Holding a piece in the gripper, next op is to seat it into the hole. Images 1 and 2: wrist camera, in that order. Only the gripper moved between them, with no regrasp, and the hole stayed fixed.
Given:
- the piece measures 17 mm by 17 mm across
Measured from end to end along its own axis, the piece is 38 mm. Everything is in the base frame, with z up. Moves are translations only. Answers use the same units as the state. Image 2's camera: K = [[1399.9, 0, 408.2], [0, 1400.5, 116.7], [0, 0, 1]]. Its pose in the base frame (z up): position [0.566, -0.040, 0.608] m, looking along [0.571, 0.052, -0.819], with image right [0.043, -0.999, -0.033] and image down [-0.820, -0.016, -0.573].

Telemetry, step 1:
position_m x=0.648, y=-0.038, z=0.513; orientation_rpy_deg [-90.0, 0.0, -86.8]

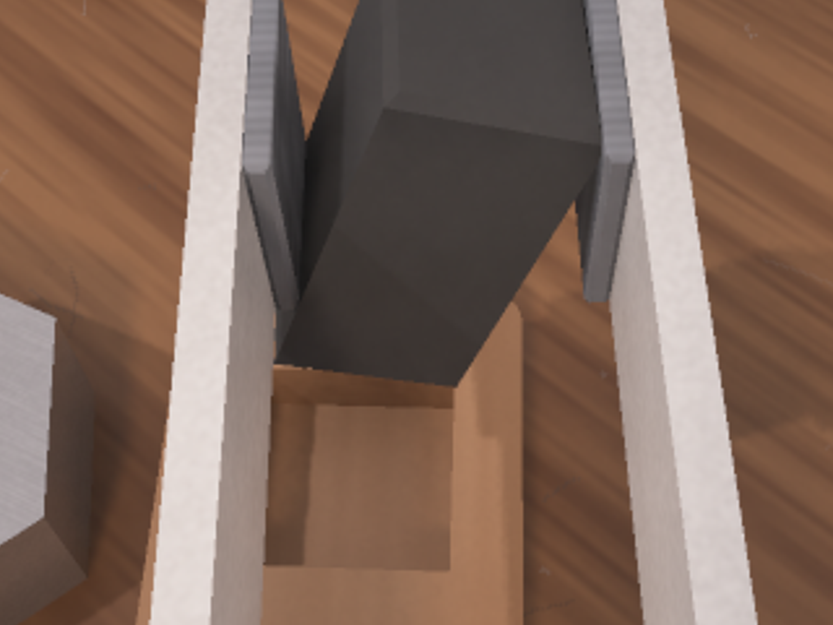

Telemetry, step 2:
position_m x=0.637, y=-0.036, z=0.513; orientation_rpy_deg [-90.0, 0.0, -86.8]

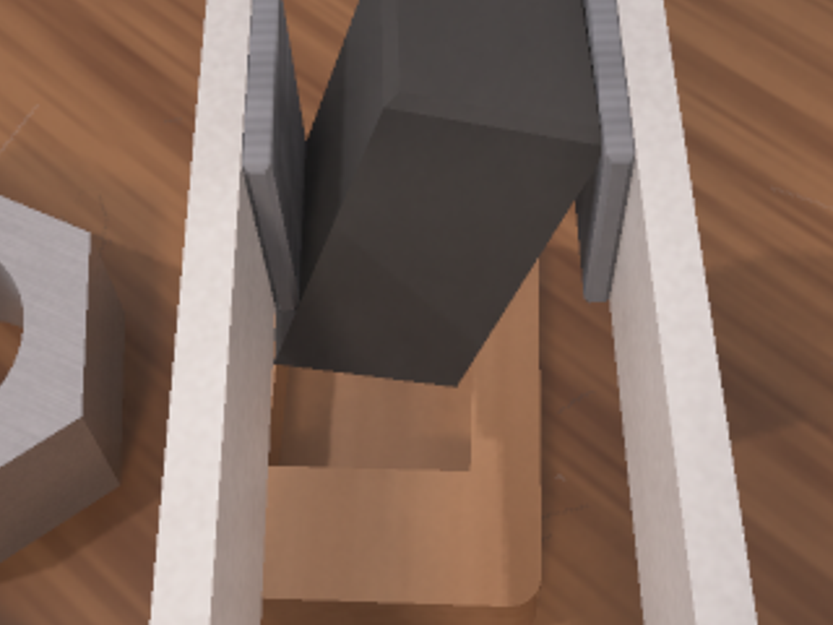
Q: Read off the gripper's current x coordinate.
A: 0.637 m
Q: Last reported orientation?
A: [-90.0, 0.0, -86.8]
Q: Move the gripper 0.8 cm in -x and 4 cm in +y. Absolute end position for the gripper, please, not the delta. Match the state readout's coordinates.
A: x=0.629, y=0.004, z=0.513
